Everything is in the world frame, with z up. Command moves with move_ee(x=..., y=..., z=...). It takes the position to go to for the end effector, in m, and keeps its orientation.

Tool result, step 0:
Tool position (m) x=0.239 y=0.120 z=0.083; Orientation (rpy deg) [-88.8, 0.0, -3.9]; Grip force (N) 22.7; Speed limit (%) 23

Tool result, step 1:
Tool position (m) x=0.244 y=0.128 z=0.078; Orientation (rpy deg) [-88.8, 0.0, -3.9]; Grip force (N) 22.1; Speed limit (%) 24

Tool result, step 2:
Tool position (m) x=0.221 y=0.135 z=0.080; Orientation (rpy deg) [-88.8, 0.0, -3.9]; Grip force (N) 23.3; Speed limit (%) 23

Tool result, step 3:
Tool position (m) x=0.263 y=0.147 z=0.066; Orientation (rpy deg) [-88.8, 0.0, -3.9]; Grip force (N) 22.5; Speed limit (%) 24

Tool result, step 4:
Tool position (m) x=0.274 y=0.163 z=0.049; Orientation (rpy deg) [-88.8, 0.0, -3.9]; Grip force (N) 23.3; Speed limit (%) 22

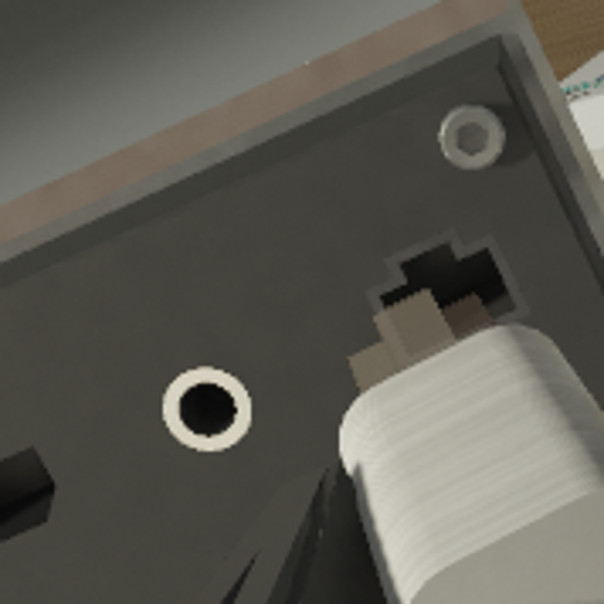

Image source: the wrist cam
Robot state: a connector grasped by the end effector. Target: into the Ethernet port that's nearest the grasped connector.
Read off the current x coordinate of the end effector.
0.274
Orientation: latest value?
[-88.8, 0.0, -3.9]
